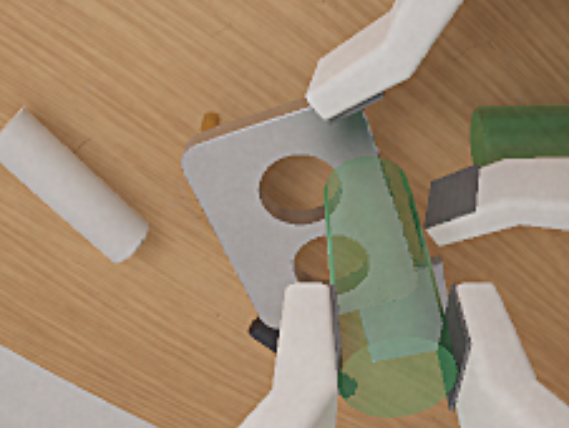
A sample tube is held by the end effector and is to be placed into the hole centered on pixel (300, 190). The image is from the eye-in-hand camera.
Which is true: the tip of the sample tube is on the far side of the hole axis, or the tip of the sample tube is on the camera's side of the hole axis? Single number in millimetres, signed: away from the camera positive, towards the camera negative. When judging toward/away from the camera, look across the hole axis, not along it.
-8.0
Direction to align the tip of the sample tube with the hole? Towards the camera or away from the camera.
away
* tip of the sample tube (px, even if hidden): (366, 191)
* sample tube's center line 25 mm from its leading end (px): (377, 256)
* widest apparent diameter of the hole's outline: 83 px
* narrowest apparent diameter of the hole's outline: 70 px
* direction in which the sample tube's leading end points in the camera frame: [0.00, -0.63, 0.78]
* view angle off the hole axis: 32.0 degrees
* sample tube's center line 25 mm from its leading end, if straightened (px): (376, 255)
